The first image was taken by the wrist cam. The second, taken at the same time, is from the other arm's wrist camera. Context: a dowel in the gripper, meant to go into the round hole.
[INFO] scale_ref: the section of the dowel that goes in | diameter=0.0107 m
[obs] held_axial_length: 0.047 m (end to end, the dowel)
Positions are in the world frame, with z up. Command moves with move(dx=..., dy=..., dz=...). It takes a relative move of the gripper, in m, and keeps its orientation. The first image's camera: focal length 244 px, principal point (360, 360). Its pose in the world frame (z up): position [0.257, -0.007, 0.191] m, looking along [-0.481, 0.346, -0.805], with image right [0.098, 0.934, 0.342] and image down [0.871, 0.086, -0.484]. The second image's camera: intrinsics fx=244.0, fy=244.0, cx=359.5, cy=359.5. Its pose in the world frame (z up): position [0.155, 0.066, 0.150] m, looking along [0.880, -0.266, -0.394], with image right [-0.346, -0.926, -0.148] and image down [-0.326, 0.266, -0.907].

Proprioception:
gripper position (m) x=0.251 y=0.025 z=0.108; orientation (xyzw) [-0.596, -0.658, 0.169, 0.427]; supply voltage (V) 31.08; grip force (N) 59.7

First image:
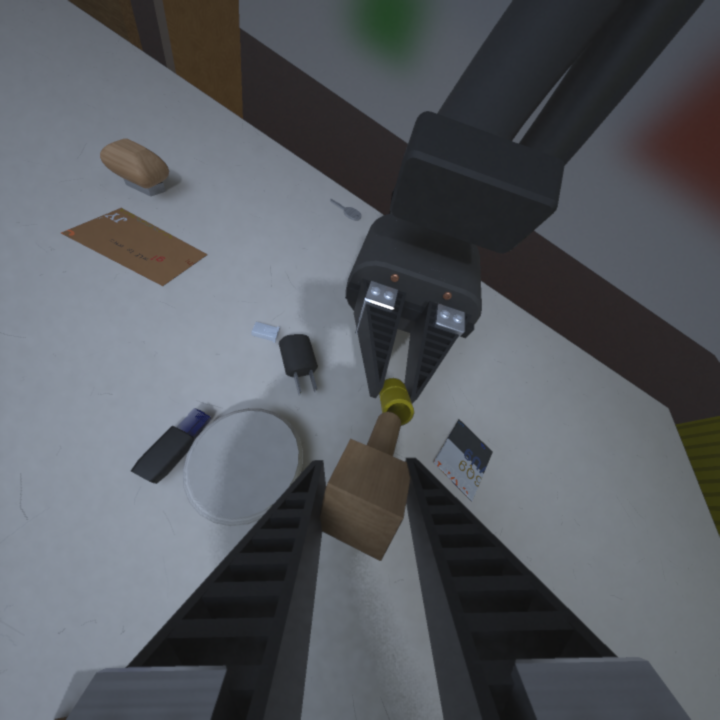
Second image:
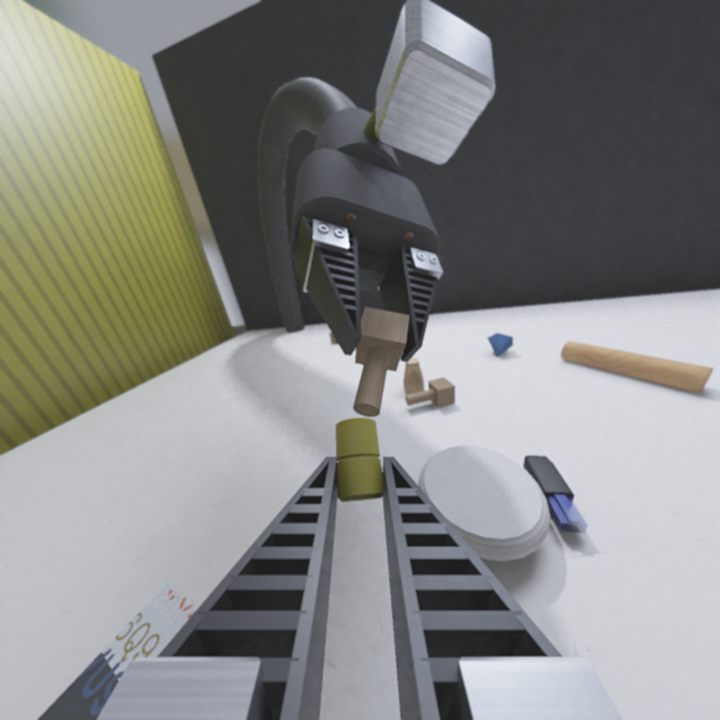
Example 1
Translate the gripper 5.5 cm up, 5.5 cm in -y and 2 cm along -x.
move(dx=-0.020, dy=-0.055, dz=0.055)

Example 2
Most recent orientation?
[-0.596, -0.658, 0.169, 0.427]

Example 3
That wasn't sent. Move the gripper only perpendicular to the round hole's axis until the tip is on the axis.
move(dx=0.000, dy=0.004, dz=0.002)
